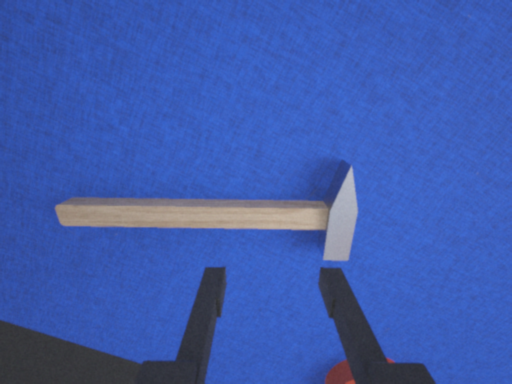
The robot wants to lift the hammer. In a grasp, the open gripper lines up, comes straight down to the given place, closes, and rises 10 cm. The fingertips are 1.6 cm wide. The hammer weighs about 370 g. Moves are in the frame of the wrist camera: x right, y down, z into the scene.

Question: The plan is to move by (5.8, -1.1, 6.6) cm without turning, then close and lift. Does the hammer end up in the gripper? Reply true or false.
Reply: true

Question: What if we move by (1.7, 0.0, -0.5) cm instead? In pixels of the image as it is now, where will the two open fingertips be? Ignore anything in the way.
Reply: (250, 278) and (346, 278)

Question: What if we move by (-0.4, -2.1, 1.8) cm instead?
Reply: (223, 240) and (306, 240)

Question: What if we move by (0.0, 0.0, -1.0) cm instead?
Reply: (224, 280) and (322, 281)

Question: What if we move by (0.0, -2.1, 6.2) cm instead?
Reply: (234, 229) and (301, 229)
